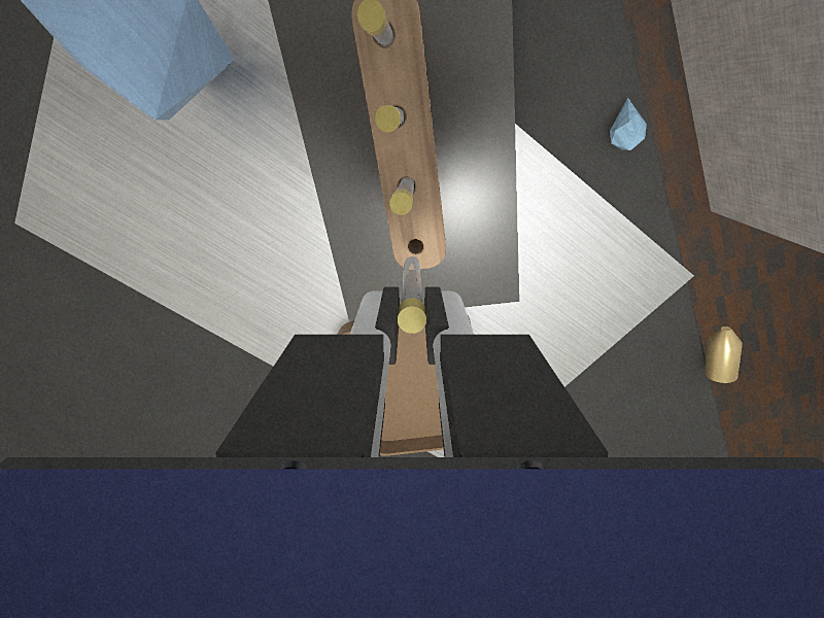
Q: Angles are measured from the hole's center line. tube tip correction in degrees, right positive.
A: 2
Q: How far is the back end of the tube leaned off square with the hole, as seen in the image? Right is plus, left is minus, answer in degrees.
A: 2°
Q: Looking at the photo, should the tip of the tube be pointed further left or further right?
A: It should be pointed further right.
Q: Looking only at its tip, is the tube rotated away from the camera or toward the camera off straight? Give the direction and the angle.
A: Away from the camera, 7°
